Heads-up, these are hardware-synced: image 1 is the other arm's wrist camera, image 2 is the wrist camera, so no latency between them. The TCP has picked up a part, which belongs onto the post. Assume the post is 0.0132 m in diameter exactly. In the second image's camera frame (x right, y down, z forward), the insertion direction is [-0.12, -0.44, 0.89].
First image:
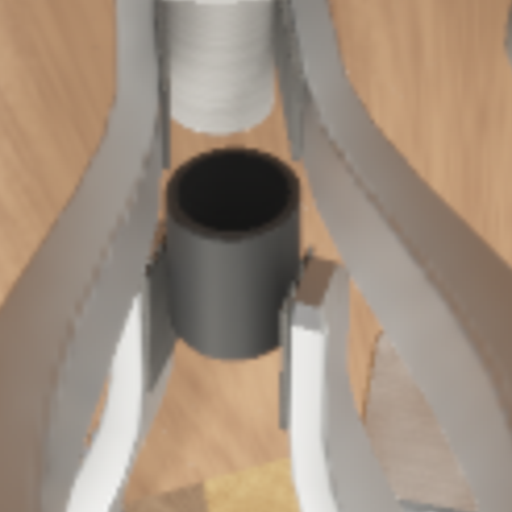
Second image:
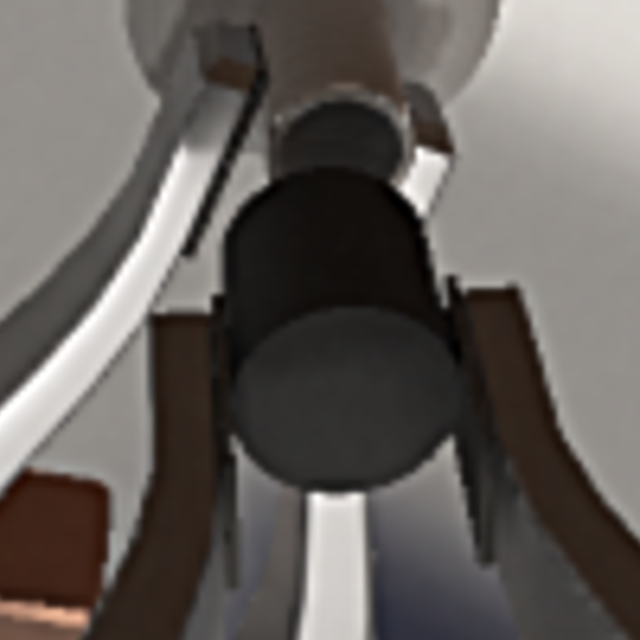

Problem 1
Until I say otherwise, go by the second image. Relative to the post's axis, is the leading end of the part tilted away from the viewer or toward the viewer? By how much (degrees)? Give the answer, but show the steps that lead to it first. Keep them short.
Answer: If it were straight, the part would be seen about 37° from end-on
It's seen about 35° from end-on
Its rear end leans 37 - 35 = 2° toward the viewer, so its leading end points away from the viewer
So: Away, 2°
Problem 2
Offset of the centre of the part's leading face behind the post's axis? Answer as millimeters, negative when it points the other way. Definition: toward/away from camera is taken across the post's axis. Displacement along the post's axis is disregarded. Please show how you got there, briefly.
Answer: The second image: leading end at (324, 254), post at (340, 153)
The first image: leading end at (233, 191), post at (219, 101)
Let g be the gap along the axis, d the offset away from the second image's camera, and s the offset to the right in the second image
s ≈ -2.7 mm
In the second image it looks 7.7 mm out along the axis: 0.56 g + 0.83 d + 0.01 s = 7.7
In the first image it looks 10.7 mm out along the axis: 0.81 g + 0.53 d - 0.26 s = 10.7
Solving: g = 11.2 mm, d = 1.8 mm
So: 1.8
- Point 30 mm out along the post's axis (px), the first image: (220, 295)
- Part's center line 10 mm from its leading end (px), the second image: (335, 328)
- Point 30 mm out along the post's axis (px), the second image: (380, 384)
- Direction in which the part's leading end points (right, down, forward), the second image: [-0.11, -0.41, 0.91]
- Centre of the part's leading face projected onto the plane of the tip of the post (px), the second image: (312, 175)
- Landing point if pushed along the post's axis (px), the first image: (233, 115)
